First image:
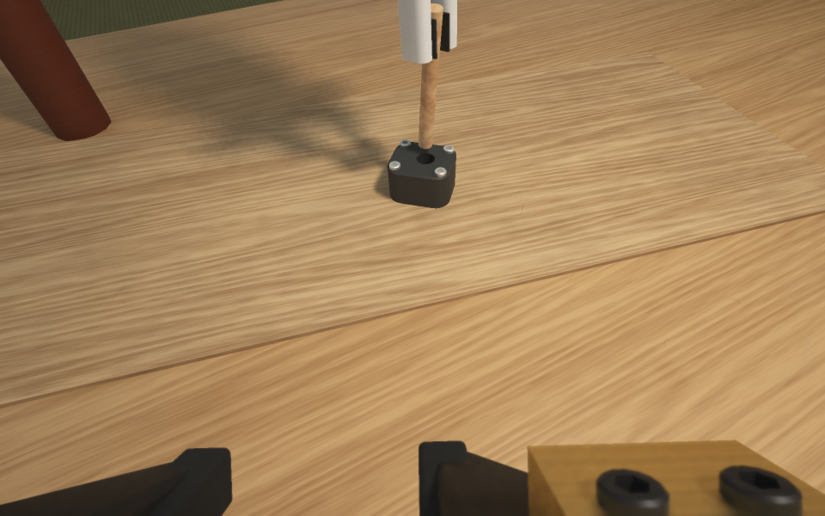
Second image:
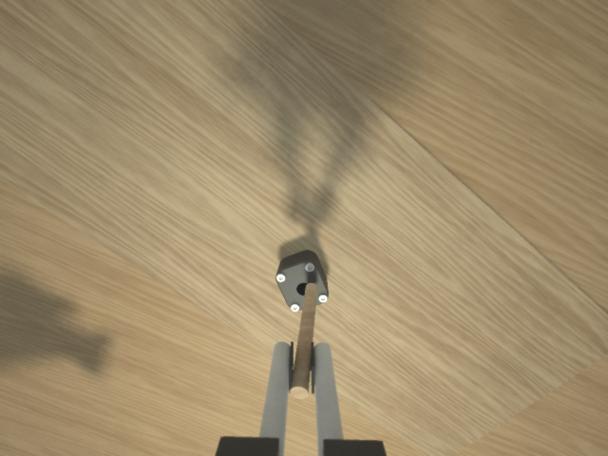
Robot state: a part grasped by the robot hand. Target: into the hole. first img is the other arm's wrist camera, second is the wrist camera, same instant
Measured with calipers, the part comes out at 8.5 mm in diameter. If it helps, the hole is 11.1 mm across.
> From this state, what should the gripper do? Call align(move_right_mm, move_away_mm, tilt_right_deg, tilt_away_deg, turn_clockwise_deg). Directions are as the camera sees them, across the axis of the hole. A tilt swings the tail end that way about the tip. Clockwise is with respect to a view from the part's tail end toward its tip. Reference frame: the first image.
align(0.1, -7.4, -3, 7, 0)
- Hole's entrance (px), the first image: [425, 158]
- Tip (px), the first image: [425, 144]
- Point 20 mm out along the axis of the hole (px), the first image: [425, 129]
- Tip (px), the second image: [311, 287]
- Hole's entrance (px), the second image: [303, 289]
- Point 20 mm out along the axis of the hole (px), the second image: [302, 304]
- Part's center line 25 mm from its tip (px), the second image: [308, 311]
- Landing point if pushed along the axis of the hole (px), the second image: [311, 284]
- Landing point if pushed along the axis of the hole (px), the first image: [425, 151]

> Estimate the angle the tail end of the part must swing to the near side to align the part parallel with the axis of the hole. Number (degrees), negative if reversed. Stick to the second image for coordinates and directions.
+7.2

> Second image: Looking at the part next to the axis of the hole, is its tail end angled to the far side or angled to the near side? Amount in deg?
7.2° to the far side
